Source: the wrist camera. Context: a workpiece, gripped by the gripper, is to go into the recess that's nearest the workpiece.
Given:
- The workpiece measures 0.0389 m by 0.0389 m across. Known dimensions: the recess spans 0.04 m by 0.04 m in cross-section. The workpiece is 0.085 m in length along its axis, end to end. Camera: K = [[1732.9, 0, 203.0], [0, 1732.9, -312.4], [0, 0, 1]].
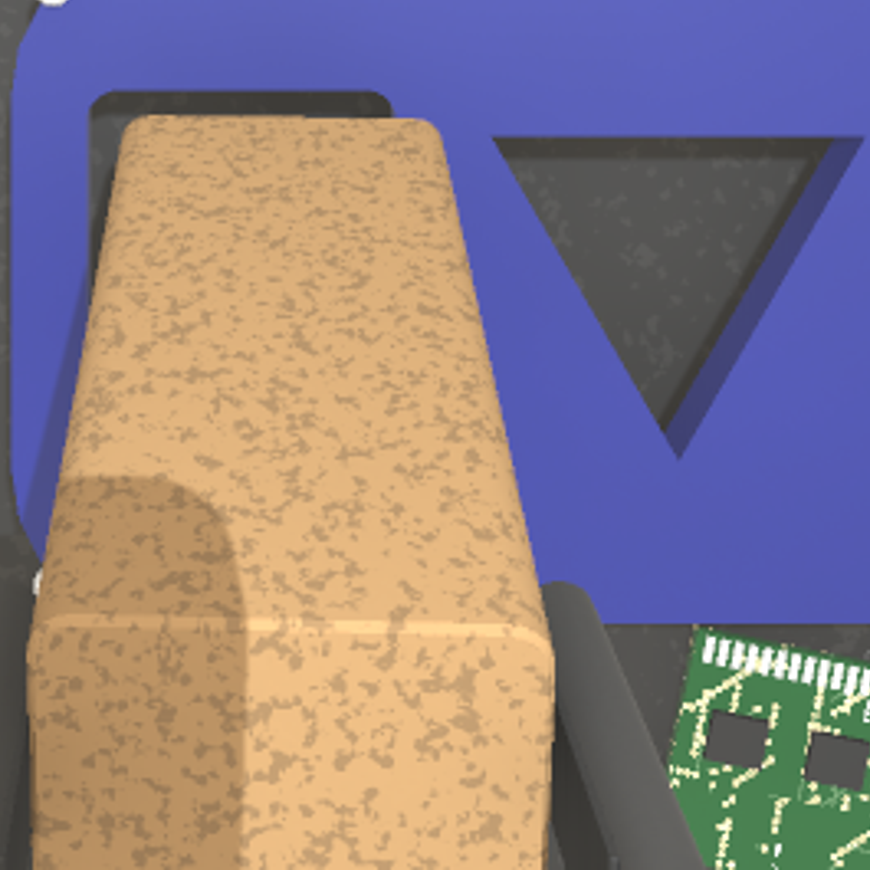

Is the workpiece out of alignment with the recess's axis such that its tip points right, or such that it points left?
Right

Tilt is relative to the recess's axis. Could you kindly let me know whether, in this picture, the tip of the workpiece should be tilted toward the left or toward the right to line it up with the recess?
The tip should be tilted toward the left.

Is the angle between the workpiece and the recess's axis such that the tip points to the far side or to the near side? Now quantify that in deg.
11° to the near side

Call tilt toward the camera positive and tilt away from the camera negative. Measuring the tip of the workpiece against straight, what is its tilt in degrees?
+11°

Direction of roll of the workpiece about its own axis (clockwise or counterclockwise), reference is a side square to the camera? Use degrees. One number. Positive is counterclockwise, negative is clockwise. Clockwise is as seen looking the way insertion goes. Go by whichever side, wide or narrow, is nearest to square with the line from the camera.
-1

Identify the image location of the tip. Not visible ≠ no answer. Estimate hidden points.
[280, 262]

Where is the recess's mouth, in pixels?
[241, 245]

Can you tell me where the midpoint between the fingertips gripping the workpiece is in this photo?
[282, 630]

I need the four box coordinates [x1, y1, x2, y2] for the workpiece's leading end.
[126, 117, 438, 402]

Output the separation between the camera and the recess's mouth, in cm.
23.5 cm

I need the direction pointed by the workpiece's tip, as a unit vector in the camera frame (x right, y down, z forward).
[0.04, -0.20, 0.98]

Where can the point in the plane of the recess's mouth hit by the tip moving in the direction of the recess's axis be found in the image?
[277, 236]

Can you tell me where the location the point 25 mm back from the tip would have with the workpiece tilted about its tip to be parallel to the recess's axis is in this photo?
[291, 338]
